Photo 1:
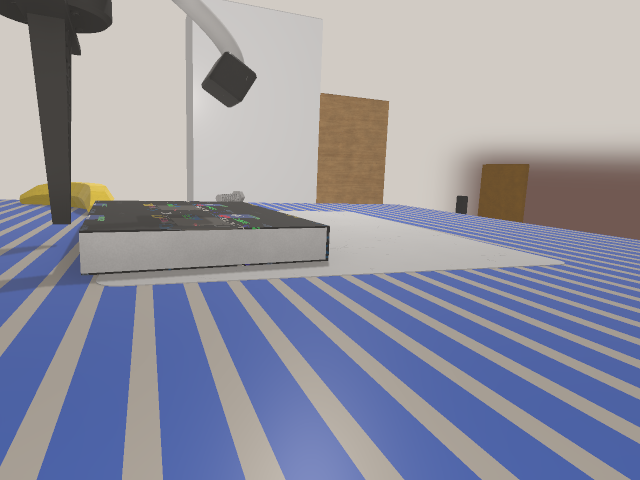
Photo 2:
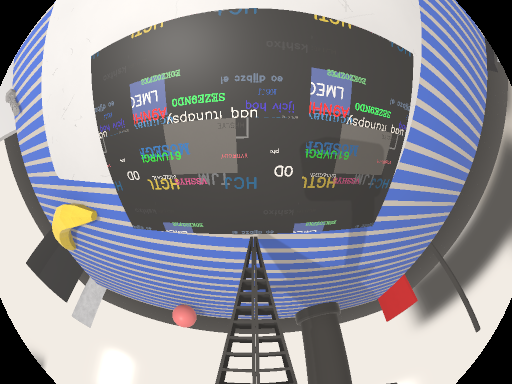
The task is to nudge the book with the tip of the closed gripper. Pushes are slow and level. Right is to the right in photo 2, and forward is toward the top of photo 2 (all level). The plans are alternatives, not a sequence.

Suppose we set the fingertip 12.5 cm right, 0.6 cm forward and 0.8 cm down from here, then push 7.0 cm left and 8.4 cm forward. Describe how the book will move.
It slides, and turns counterclockwise by about 15° (seen from above).

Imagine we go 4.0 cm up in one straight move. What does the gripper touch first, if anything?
Nothing

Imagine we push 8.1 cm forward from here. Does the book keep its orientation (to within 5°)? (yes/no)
yes

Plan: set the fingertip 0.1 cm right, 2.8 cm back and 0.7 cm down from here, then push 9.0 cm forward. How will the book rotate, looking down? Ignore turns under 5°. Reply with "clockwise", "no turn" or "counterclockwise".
no turn

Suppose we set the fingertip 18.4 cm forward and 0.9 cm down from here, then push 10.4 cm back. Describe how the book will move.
It slides along with almost no turn.

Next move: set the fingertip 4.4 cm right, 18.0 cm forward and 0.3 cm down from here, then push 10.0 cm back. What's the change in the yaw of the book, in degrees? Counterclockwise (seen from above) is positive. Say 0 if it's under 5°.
-26

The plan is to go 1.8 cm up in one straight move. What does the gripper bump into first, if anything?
Nothing

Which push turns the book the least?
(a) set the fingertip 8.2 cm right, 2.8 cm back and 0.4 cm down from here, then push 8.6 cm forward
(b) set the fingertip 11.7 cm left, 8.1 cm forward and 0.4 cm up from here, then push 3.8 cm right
(b)

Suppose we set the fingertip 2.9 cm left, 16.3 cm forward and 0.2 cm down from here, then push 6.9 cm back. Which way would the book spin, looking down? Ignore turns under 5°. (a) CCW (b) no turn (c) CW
a

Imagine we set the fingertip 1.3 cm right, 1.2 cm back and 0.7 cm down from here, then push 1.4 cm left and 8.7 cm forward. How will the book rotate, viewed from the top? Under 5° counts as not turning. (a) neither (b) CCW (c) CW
a
